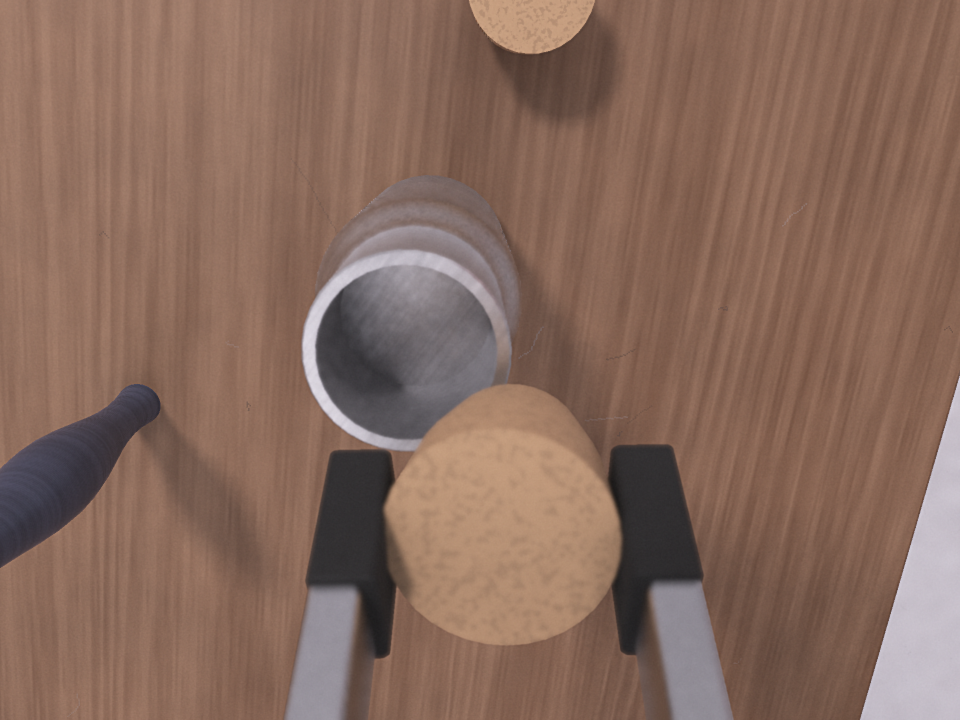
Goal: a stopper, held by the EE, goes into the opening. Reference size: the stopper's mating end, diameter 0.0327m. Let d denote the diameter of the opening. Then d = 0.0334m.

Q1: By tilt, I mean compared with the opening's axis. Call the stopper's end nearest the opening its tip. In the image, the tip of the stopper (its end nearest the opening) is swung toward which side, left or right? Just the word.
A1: right

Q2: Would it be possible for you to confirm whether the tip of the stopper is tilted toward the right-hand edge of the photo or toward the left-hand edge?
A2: It is tilted toward the right-hand edge.

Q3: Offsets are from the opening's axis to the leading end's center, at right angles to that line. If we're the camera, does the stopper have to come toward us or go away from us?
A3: toward us

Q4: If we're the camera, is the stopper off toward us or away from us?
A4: away from us

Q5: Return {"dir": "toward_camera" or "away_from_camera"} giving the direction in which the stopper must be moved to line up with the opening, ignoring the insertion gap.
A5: {"dir": "toward_camera"}

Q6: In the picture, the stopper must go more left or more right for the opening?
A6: More left

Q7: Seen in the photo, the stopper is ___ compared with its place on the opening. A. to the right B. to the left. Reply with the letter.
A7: A

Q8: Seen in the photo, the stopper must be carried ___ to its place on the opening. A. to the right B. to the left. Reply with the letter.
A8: B
